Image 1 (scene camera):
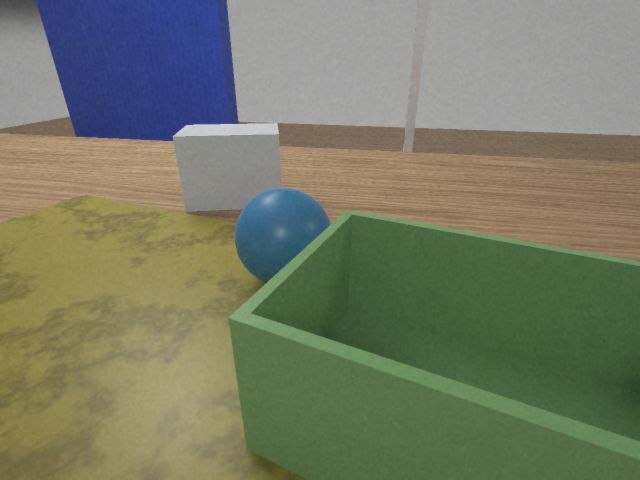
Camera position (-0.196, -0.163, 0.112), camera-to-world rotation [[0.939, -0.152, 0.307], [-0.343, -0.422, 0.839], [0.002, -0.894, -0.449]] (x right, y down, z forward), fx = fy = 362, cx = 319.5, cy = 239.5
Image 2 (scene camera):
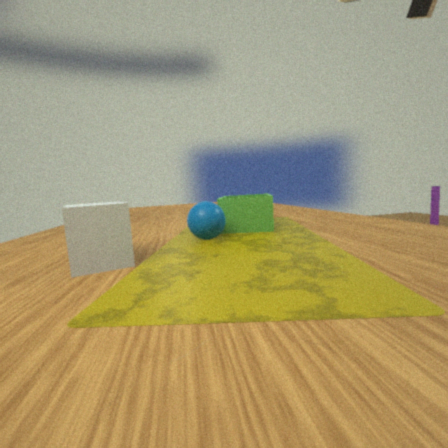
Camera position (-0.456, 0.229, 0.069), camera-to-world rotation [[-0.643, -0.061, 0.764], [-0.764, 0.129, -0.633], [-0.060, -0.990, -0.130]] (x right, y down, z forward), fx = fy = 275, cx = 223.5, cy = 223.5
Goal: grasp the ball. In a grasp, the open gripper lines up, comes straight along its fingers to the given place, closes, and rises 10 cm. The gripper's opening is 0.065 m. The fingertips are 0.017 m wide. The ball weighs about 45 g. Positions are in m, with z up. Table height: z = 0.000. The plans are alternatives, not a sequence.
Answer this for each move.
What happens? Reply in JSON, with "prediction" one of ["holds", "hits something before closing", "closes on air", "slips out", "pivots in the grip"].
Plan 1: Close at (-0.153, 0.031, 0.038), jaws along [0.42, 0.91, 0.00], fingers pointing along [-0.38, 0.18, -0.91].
{"prediction": "hits something before closing"}
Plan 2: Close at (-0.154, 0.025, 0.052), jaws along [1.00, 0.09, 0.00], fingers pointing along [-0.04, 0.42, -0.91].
{"prediction": "slips out"}
